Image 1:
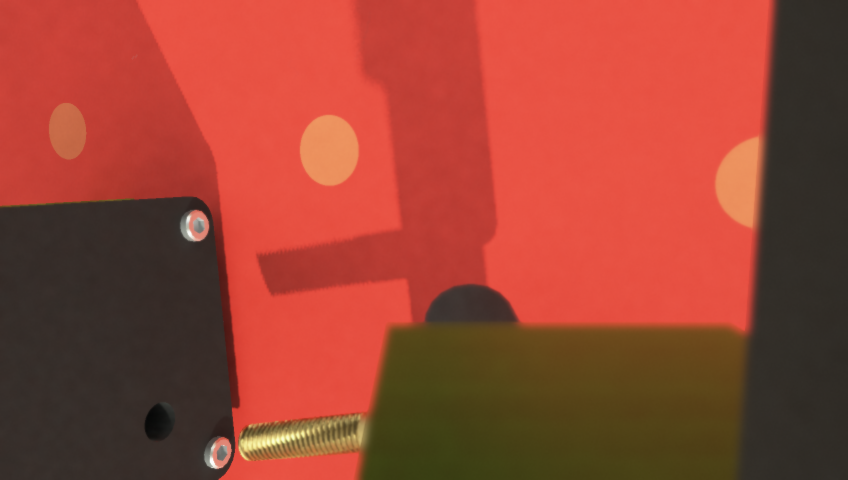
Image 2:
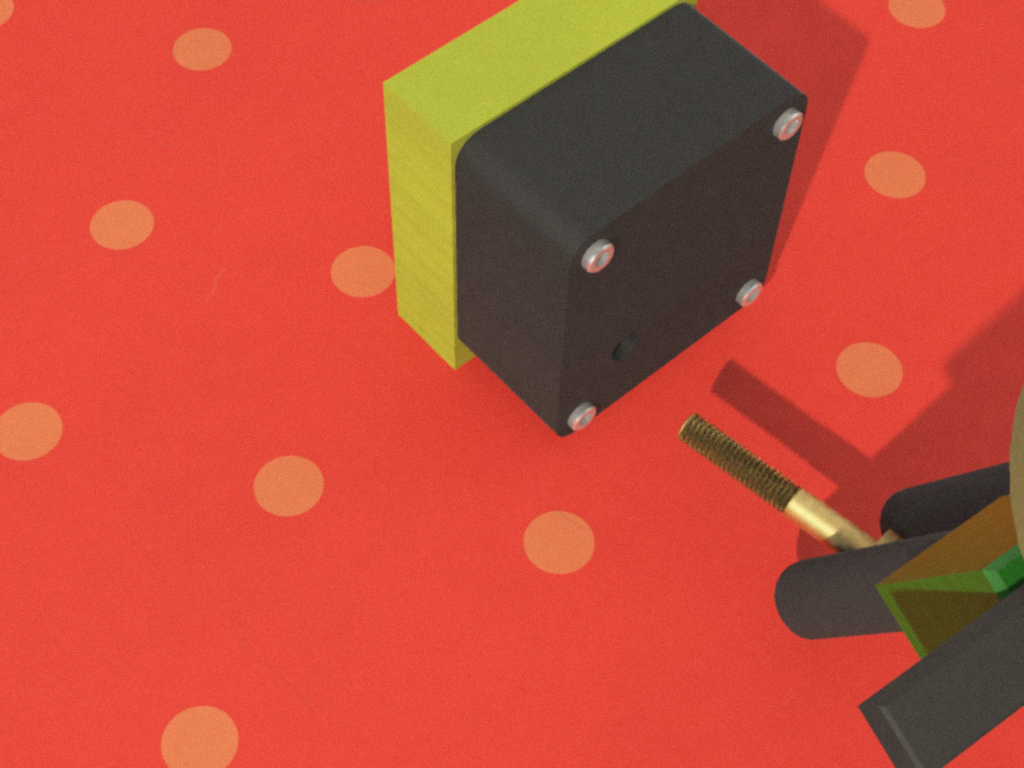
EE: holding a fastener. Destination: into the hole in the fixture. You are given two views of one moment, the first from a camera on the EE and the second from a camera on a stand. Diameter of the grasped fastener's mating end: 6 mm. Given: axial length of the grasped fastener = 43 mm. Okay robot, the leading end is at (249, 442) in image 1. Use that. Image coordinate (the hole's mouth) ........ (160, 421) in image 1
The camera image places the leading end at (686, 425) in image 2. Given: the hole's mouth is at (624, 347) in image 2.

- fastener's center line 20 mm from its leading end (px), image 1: (352, 433)
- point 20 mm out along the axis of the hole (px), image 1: (249, 433)
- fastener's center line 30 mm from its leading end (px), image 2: (828, 527)
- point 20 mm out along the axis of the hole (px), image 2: (703, 419)
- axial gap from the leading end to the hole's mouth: 18 mm
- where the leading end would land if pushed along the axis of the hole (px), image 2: (614, 358)
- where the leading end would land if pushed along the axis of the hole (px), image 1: (168, 431)

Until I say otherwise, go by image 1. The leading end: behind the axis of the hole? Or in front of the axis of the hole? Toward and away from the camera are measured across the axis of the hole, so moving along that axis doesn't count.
behind

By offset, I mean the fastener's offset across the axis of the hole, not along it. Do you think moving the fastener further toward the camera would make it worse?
No

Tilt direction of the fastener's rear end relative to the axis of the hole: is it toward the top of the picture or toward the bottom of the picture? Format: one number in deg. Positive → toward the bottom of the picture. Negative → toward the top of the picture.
-9.5

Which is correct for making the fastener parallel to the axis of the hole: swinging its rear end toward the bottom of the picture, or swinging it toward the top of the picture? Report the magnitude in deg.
down, 9.5°

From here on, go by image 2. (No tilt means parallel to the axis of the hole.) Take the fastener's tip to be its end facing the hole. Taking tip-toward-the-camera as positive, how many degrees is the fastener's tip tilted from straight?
6.6 degrees

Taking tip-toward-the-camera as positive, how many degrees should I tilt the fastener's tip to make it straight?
-6.6 degrees
